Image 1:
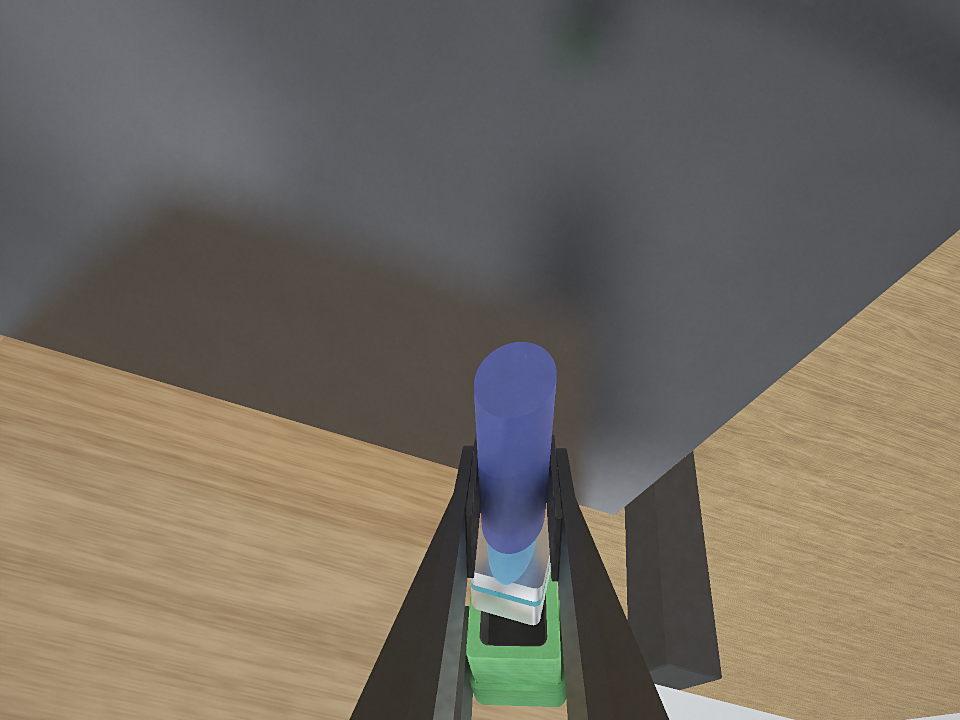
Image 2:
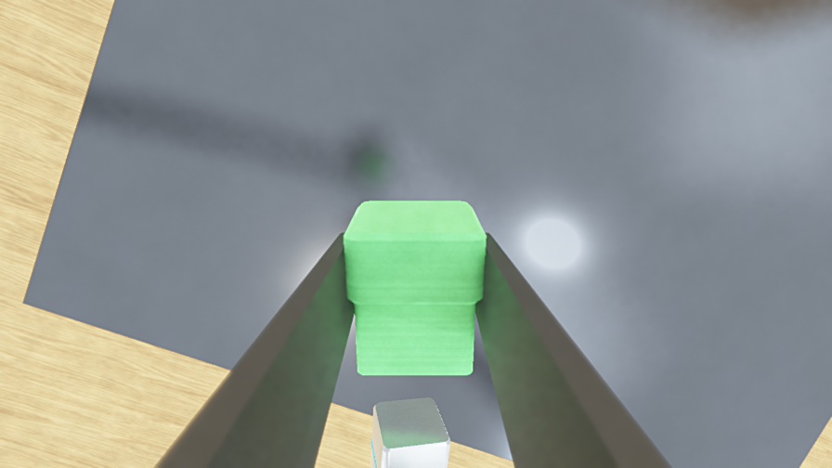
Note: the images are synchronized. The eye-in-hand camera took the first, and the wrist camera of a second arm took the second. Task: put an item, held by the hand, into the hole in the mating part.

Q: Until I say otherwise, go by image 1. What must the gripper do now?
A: Tilt the item's rear end 4.2 degrees left, pivoting on its tip. Twist it 13.3 degrees counterclockwise, as seen from its rear end. Move the item 0.7 mm left and 3.1 mm to the far side. Then guide it straight in.
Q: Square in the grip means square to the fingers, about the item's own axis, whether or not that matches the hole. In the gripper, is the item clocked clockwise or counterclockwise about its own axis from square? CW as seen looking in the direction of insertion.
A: Clockwise
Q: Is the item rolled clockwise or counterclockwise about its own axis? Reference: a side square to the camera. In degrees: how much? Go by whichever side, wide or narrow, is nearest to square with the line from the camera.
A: Clockwise, 13.3 degrees
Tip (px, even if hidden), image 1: (512, 586)
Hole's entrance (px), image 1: (513, 611)
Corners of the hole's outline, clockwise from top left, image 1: (484, 581), (543, 582), (545, 644), (481, 643)
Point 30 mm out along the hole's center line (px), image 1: (505, 560)
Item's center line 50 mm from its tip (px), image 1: (514, 470)
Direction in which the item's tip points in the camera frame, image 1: [0.03, 0.75, 0.66]
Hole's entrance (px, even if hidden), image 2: (415, 344)
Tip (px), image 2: (410, 421)
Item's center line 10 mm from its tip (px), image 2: (408, 450)
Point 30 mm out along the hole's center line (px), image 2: (415, 437)
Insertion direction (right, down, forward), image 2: [0.00, -0.95, -0.31]
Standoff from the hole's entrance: 21.7 mm
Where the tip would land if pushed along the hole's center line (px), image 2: (410, 350)
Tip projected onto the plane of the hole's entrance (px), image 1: (517, 621)
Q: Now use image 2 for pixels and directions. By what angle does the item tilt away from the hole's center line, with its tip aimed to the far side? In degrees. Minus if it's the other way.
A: -0.1
